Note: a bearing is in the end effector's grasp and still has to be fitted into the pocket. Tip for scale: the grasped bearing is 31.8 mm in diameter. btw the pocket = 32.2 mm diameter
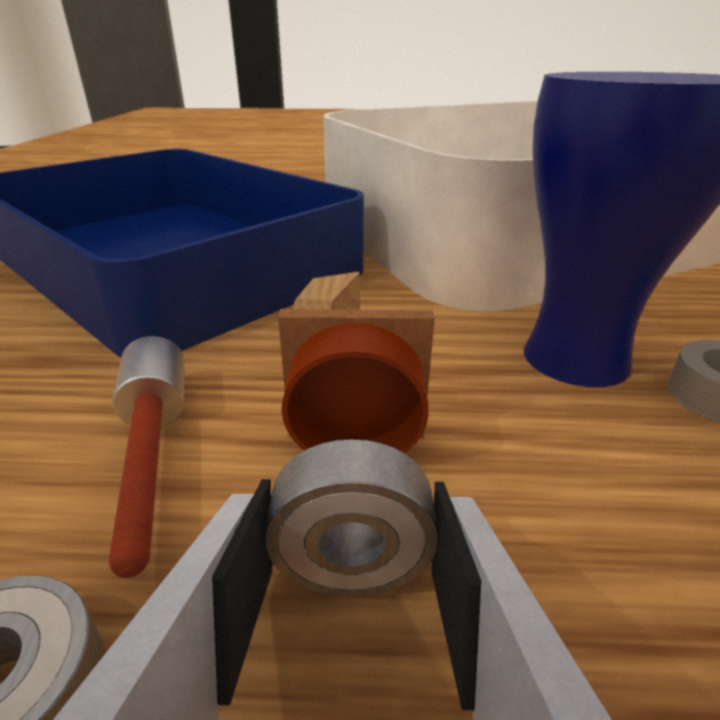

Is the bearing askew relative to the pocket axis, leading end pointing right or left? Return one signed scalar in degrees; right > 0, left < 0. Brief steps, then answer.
Leading end at [351, 500]
10 mm back along its center line: [351, 542]
If it were straight, that would be at [350, 543]
The difference has a component of 1.5 px right
At about 5.48 px/mm, that's 1.5 / 5.48 = 0.3 mm
Its back end leans asin(0.3 / 10) = 2° that way, so its leading end points left
Answer: -2
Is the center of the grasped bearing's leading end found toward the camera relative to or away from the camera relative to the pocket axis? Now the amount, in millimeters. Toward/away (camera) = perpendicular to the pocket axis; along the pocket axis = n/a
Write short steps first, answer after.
Leading end at [351, 500], pocket at [355, 414]
Gap along the axis ≈ 24.3 mm
Pushed straight in, it lands at [354, 422]
Its miss has a component of 8.4 px away from the camera
Scale that way ≈ 3.28 px/mm
Offset = 8.4 / 3.28 = 2.6 mm
Answer: Away, 2.6 mm
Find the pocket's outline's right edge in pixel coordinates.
[422, 416]
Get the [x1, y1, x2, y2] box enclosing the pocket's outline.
[287, 357, 422, 463]
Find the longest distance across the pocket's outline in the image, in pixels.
135 px
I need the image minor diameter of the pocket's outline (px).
106 px
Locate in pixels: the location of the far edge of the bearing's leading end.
[350, 552]
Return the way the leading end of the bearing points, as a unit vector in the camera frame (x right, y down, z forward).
[-0.01, -0.52, 0.85]
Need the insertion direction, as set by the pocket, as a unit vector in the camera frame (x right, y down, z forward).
[0.02, -0.53, 0.85]
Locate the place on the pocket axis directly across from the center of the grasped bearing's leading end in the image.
[352, 491]
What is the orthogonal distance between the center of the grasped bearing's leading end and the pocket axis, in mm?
2.6 mm
